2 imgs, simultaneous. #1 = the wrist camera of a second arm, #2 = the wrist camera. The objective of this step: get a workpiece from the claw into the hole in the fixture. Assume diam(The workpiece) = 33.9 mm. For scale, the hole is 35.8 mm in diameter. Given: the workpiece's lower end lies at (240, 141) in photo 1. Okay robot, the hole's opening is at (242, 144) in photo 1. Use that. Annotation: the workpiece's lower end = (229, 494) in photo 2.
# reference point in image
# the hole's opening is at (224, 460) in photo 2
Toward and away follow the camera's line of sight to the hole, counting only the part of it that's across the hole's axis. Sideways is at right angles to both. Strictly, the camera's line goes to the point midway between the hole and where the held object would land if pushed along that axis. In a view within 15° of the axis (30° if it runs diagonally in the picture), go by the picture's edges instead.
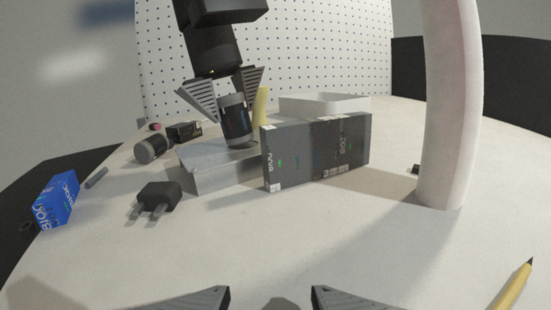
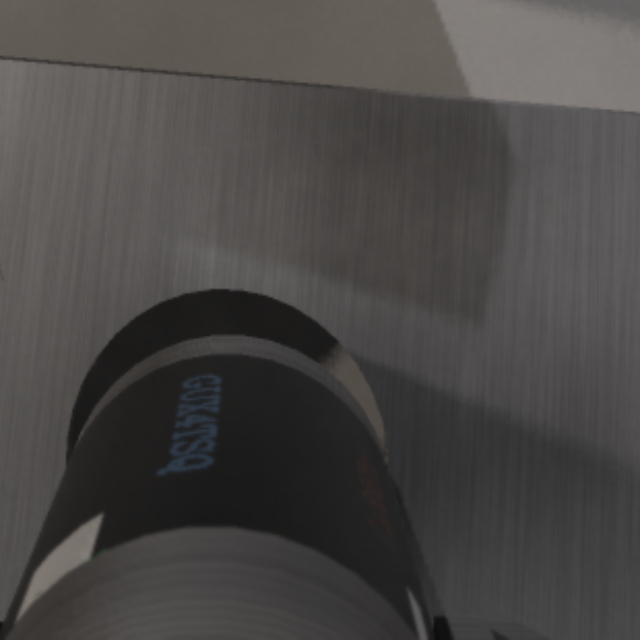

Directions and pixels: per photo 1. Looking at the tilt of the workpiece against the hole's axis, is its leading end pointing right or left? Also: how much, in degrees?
Right, 9 degrees
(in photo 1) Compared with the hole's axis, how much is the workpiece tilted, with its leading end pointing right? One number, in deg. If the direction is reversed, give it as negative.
+9
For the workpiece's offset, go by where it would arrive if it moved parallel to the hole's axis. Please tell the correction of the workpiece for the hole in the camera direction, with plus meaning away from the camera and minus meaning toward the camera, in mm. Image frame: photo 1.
-1.4 mm
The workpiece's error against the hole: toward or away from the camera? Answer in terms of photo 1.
Away
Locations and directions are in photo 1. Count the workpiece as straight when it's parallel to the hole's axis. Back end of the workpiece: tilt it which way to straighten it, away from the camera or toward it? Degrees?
Toward the camera, 2°
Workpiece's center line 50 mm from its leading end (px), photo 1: (229, 98)
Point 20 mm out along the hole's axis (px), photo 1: (241, 127)
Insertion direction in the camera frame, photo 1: [0.06, 0.93, 0.35]
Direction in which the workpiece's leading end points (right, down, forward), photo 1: [0.22, 0.92, 0.33]
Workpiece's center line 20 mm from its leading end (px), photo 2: (223, 598)
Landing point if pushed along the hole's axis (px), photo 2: (234, 482)
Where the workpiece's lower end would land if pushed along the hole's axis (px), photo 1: (241, 144)
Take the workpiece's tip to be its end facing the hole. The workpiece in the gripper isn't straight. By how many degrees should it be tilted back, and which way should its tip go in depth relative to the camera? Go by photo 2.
3°, tip away from the camera
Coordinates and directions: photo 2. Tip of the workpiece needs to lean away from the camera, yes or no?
Yes
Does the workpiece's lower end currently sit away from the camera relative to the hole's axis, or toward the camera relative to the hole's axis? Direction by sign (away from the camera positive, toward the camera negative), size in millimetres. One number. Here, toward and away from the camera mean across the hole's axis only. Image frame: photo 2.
+1.4
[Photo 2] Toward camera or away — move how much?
1.4 mm toward the camera.
